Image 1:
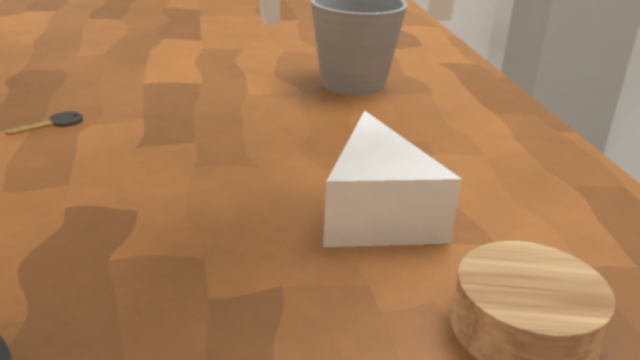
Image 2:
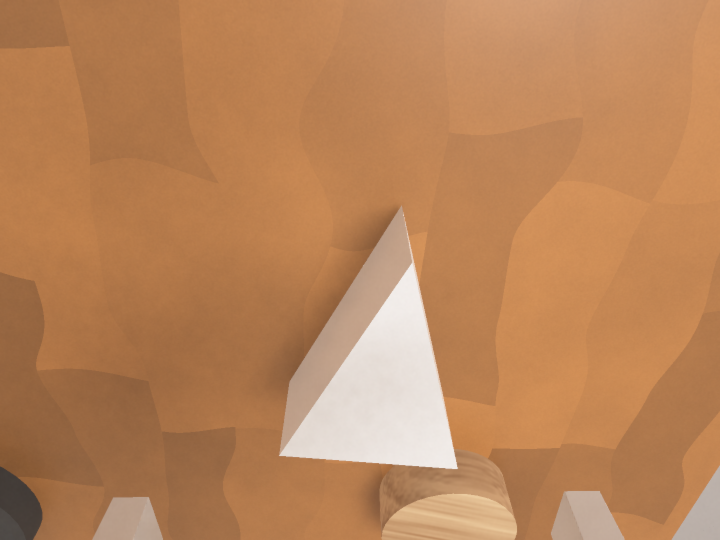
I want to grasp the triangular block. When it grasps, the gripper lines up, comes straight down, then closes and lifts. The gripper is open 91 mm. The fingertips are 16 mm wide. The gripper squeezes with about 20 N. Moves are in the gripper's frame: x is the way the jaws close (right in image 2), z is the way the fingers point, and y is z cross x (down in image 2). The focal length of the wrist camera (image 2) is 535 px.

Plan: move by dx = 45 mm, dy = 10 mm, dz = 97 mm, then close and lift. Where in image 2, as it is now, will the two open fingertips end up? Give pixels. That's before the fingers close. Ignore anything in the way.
[354, 303] and [585, 300]

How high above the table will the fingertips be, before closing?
11 mm

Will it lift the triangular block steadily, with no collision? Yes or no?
No
